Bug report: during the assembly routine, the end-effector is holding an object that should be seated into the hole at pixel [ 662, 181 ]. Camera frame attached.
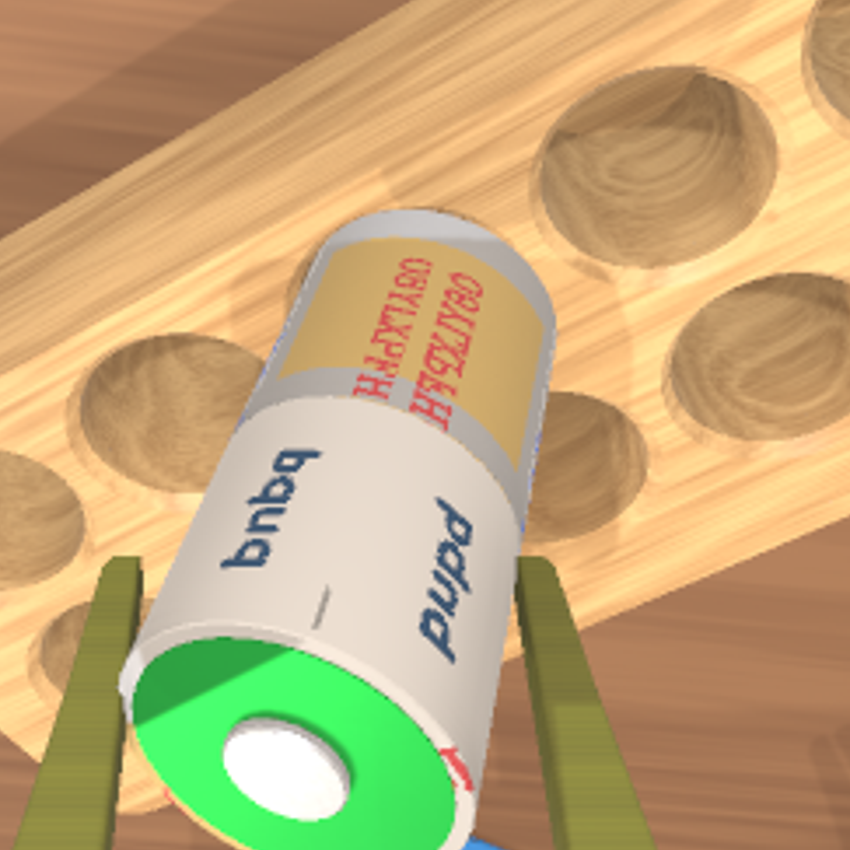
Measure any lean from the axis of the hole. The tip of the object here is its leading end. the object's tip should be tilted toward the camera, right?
yes
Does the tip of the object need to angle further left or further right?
Further left
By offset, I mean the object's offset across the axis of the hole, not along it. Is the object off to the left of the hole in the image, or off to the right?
It's off to the left.
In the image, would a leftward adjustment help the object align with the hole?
No
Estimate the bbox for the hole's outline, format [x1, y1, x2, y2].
[543, 78, 783, 277]
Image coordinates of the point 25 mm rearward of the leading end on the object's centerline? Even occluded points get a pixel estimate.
(384, 456)
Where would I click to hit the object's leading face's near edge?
(397, 208)
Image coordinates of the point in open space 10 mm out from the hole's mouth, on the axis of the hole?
(682, 225)
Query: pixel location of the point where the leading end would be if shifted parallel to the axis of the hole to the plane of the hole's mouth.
(417, 232)
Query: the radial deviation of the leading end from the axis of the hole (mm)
35.0
